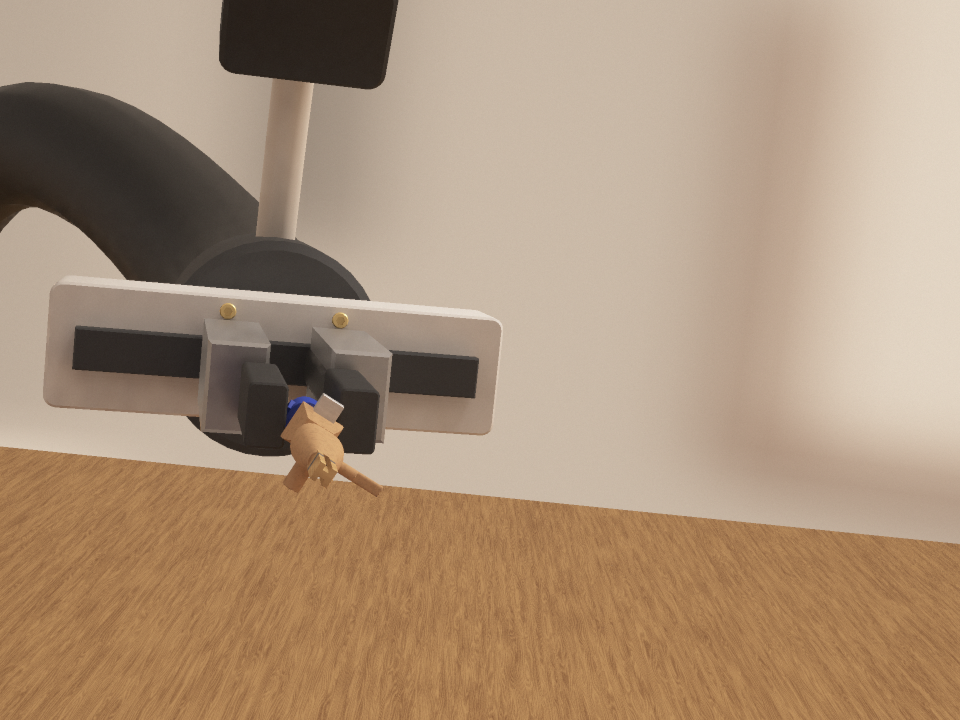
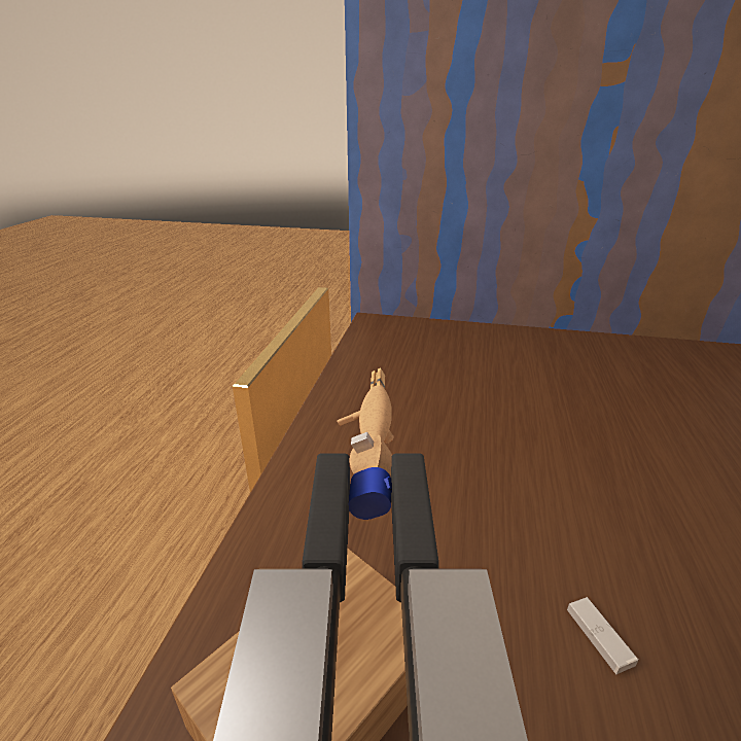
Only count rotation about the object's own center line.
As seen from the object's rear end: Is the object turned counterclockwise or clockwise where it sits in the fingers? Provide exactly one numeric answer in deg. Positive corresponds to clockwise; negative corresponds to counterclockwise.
-28
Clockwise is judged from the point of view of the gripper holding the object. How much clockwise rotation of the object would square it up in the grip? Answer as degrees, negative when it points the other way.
28
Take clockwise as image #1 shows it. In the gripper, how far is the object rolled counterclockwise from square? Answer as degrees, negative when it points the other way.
-28
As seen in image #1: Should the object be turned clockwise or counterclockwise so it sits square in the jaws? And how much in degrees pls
counterclockwise, 28°
